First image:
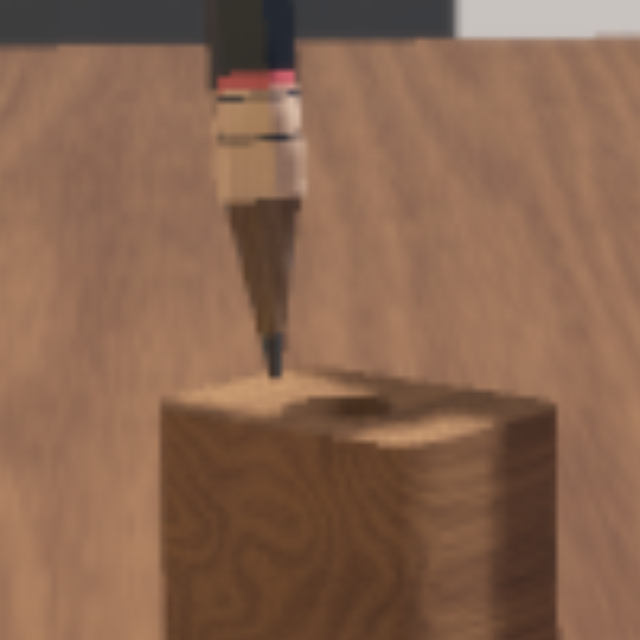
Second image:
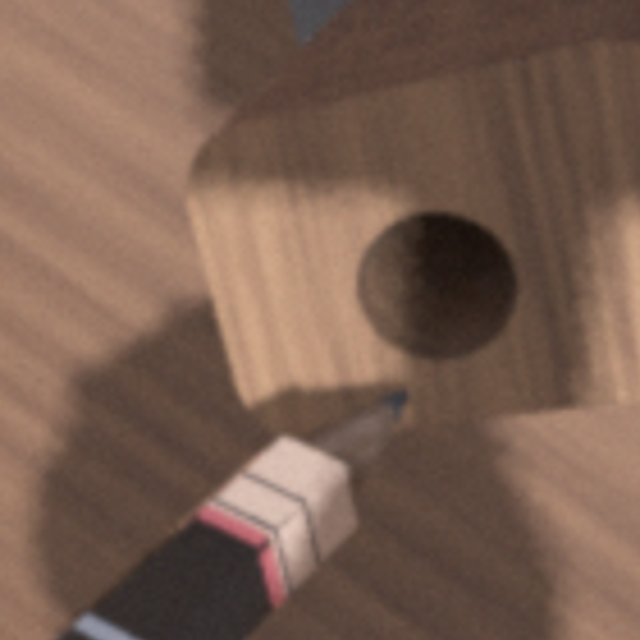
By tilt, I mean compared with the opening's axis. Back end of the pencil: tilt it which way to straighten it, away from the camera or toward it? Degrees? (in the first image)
Toward the camera, 7°
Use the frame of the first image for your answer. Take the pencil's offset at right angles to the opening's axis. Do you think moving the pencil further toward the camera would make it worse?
Yes
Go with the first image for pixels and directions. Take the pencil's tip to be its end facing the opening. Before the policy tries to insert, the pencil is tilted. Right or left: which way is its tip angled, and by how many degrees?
Right, 3 degrees
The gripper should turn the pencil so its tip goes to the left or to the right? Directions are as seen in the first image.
So the tip goes to the left.
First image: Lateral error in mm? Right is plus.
-6.9 mm
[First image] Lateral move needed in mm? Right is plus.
6.9 mm
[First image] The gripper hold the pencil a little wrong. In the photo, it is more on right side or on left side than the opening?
Left side
